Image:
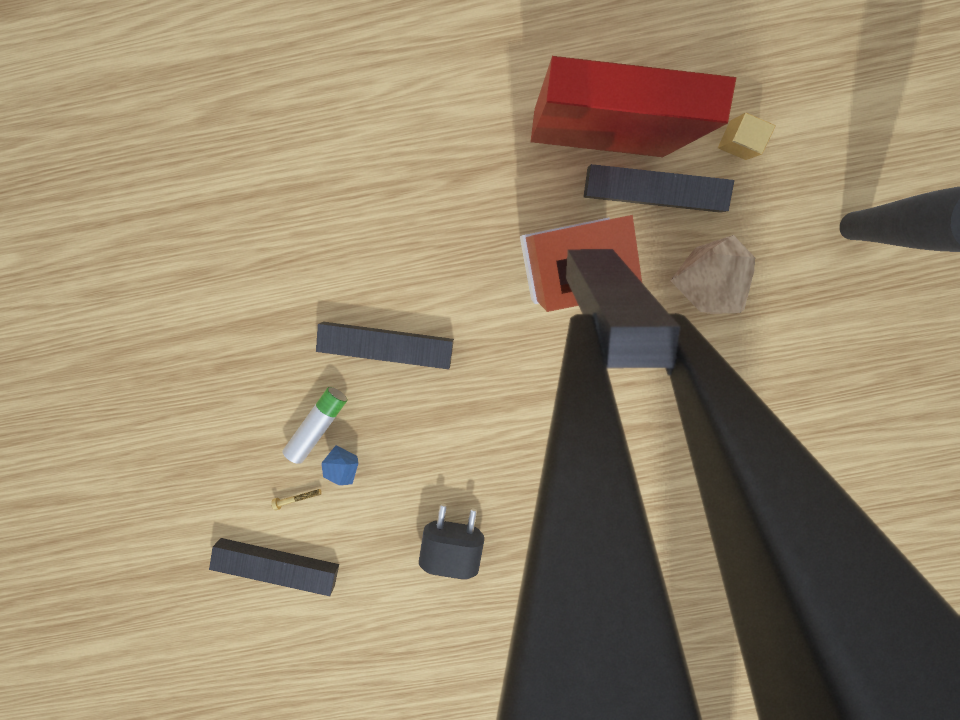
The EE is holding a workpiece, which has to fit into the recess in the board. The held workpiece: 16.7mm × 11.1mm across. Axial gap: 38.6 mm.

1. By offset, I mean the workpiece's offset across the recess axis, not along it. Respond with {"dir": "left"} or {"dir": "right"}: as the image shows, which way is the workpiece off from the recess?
{"dir": "left"}
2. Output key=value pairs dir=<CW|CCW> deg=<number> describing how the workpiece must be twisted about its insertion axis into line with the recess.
dir=CCW deg=11
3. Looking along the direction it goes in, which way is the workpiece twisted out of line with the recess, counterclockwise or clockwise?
It's twisted 11° clockwise out of line.
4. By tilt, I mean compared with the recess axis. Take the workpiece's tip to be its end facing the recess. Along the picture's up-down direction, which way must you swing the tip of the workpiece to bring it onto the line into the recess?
Downward
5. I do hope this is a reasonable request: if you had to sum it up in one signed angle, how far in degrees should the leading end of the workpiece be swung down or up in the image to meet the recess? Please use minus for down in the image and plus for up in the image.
-13°
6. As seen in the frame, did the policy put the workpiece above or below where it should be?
Above
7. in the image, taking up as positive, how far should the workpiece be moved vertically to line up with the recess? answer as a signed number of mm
-5.1 mm
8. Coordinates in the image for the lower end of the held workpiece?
(589, 263)
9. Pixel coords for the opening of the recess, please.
(581, 272)
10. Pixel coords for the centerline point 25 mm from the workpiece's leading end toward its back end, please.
(601, 283)
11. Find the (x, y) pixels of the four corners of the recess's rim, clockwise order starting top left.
(556, 260), (602, 251), (607, 284), (561, 293)
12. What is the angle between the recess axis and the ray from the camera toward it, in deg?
10 degrees
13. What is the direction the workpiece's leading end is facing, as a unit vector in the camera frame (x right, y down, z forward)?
[0.01, -0.42, 0.91]
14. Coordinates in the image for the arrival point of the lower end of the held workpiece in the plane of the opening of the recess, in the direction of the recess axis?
(573, 261)
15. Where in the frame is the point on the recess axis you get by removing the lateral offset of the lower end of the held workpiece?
(598, 277)
